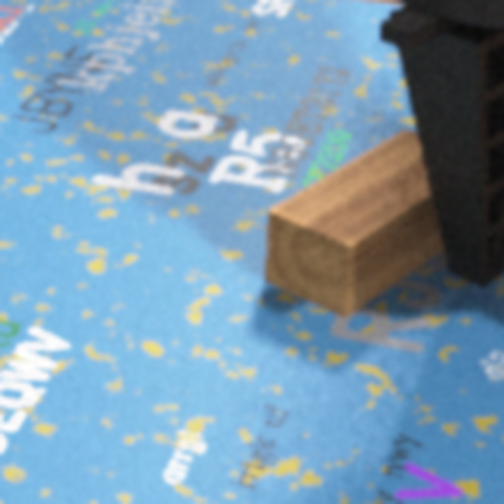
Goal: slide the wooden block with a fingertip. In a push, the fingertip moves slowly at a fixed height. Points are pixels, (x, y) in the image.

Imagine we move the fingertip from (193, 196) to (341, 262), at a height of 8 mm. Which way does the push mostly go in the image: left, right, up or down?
right

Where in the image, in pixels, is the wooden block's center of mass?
(376, 218)

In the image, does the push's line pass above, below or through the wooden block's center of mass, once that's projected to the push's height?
Below it

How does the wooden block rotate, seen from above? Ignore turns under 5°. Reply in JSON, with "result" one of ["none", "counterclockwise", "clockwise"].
{"result": "counterclockwise"}
